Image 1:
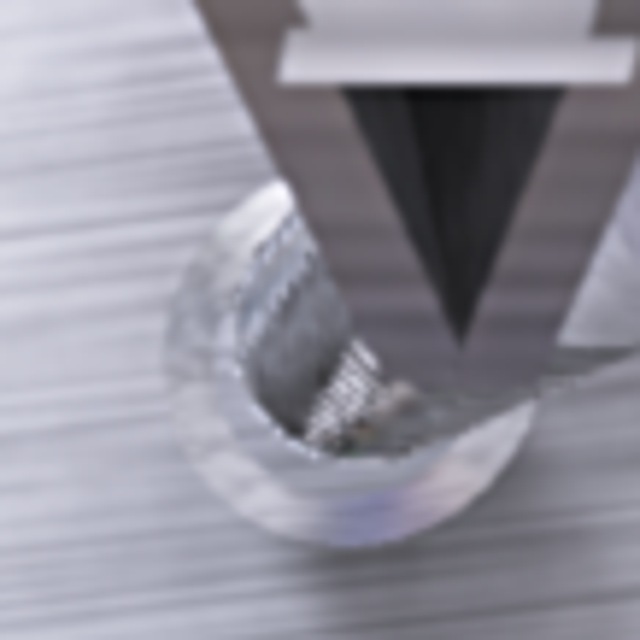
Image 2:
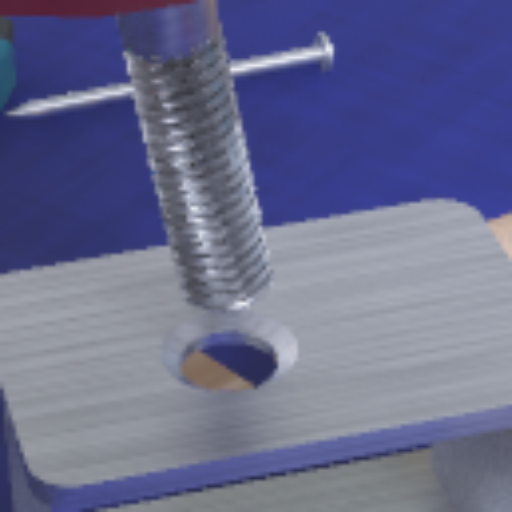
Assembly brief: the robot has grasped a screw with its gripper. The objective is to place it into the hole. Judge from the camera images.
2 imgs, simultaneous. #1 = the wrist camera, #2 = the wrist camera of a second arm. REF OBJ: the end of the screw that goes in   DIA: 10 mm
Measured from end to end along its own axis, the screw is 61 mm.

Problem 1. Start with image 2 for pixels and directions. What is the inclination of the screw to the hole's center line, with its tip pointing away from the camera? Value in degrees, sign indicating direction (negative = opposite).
1
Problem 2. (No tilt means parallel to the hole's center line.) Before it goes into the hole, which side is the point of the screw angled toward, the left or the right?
It's angled toward the right.
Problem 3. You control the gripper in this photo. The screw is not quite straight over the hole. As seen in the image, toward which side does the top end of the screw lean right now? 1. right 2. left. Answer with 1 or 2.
2
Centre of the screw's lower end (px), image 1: (362, 329)
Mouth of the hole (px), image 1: (351, 355)
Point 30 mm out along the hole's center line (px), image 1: (417, 217)
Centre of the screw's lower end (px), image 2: (227, 286)
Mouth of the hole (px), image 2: (228, 350)
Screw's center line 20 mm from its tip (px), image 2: (191, 126)
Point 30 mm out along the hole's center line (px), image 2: (219, 106)
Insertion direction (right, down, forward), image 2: [0.07, 0.85, 0.52]
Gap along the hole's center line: 8.1 mm
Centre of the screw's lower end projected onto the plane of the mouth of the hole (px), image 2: (229, 349)
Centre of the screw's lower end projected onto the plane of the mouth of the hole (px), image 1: (348, 360)
